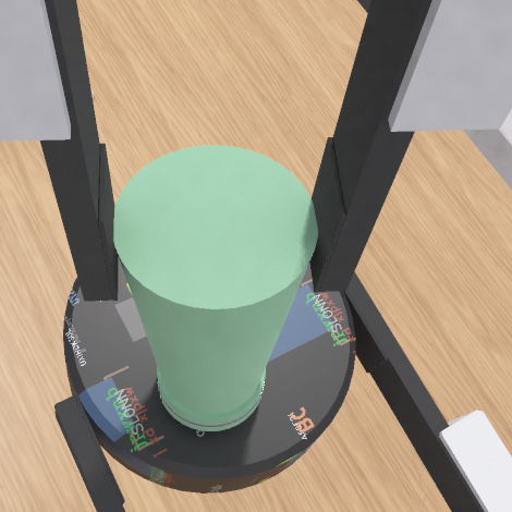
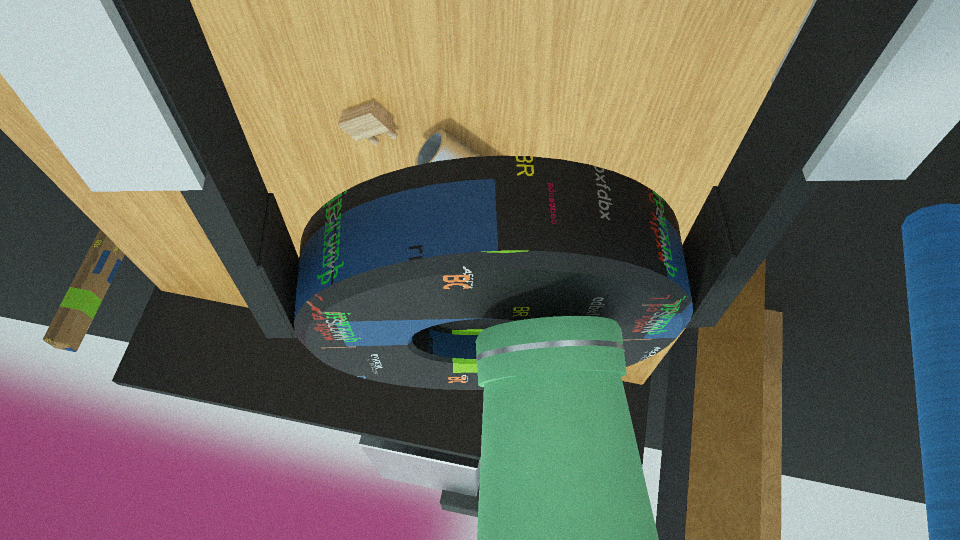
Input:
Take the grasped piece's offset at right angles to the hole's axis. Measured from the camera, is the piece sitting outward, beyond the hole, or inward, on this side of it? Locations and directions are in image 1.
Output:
Inward

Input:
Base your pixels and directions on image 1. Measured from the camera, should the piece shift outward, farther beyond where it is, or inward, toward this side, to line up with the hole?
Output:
Outward

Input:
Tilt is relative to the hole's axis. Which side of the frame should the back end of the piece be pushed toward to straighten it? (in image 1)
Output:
Right

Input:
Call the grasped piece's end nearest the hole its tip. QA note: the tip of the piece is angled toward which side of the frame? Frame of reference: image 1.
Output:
Right

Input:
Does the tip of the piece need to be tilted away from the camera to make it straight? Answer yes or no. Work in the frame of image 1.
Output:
yes
